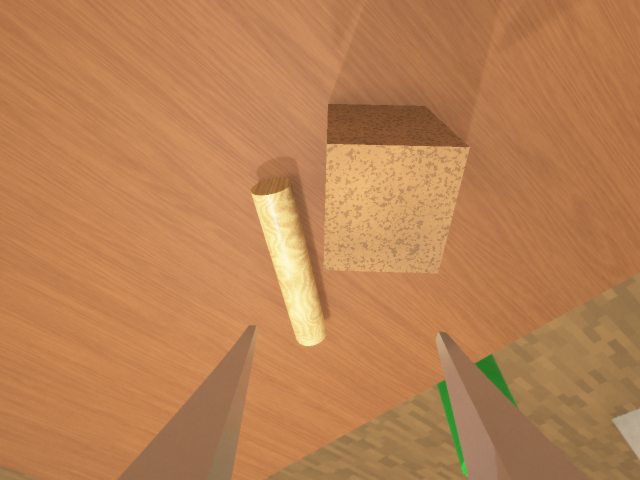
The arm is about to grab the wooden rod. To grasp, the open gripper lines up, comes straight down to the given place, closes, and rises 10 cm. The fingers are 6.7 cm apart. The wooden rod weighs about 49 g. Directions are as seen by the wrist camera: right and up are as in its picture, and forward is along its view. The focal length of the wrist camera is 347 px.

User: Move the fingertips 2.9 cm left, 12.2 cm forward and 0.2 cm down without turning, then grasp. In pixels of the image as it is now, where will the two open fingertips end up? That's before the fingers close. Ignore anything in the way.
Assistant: [247, 288] and [339, 291]

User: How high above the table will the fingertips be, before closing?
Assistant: 3.1 cm

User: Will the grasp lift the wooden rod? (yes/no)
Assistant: no
